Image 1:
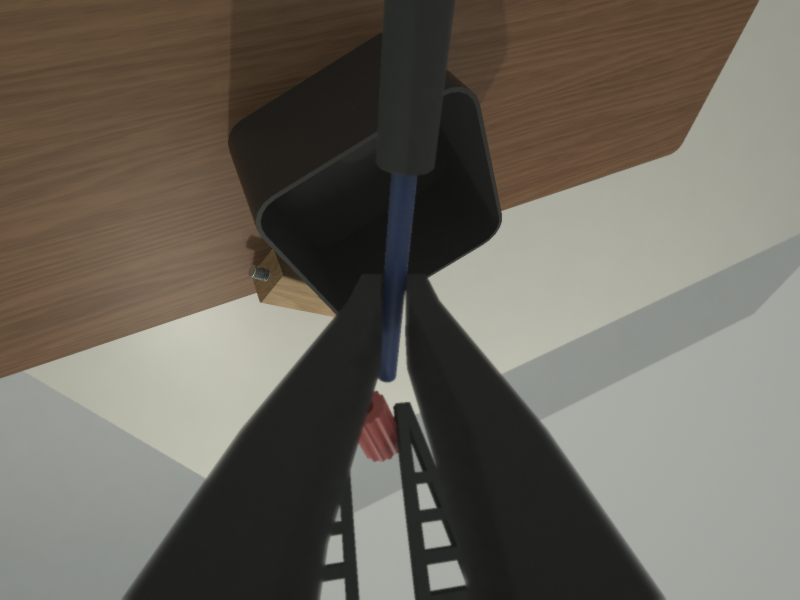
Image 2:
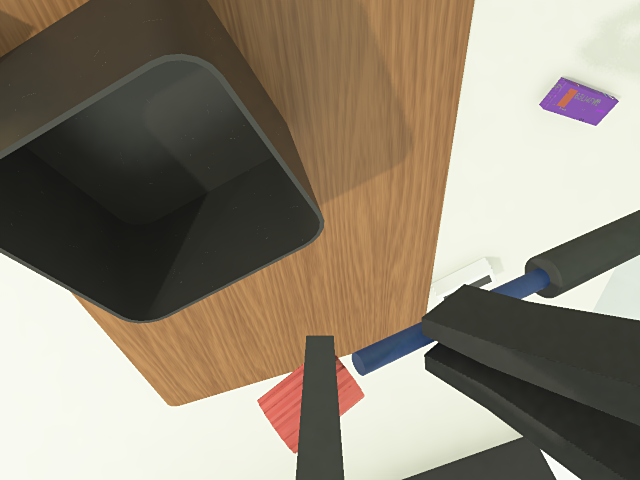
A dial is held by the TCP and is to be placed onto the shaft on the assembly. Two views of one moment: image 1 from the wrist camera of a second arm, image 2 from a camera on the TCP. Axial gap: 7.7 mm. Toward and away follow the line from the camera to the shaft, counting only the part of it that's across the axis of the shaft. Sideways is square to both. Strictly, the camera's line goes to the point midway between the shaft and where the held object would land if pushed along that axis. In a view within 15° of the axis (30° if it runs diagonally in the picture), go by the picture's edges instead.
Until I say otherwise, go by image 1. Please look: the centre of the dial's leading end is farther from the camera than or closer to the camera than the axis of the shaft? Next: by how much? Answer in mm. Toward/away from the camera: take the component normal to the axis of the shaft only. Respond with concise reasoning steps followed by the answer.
Image 1: leading end at (363, 407), shaft at (386, 375)
Image 2: leading end at (345, 370), shaft at (358, 364)
Let g be the gap along the axis, d the offset away from image 1's camera, and s the offset to the right in image 1
s ≈ -6.5 mm
In image 1 it looks 10.5 mm out along the axis: 0.72 g - 0.69 d - 0.02 s = 10.5
In image 2 it looks 3.3 mm out along the axis: 0.92 g + 0.29 d + 0.27 s = 3.3
Solving: g = 7.7 mm, d = -7.0 mm
=> closer, 7.0 mm
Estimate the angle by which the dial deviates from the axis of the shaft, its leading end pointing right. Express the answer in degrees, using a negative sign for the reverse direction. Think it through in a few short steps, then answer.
Leading end at (363, 407)
10 mm back along its center line: (374, 426)
If it were straight, that would be at (362, 428)
The difference has a component of 11.0 px right
At about 3.04 px/mm, that's 11.0 / 3.04 = 3.6 mm
Its tail end leans asin(3.6 / 10) = 21° that way, so its leading end points left
=> -21
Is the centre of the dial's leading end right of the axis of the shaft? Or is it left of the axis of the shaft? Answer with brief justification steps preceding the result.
Leading end at (363, 407), shaft at (386, 375)
Gap along the axis ≈ 7.7 mm
Pushed straight on, it lands at (364, 390)
Its miss has a component of 20.7 px left
Scale that way ≈ 3.19 px/mm
Offset = 20.7 / 3.19 = 6.5 mm
=> left
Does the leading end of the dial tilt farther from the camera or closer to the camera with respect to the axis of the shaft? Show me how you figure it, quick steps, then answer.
Leading end at (363, 407)
10 mm back along its center line: (374, 426)
If it were straight, that would be at (362, 428)
The difference has a component of 1.3 px farther from the camera
At about 2.45 px/mm, that's 1.3 / 2.45 = 0.5 mm
Its tail end leans asin(0.5 / 10) = 3° that way, so its leading end points closer to the camera
=> closer
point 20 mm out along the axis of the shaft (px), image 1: (382, 417)
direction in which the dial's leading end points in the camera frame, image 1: [-0.29, -0.77, -0.57]
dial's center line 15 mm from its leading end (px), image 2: (292, 413)
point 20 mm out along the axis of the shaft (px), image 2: (287, 397)
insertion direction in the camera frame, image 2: [0.86, -0.29, 0.42]
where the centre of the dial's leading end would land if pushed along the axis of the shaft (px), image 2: (372, 357)
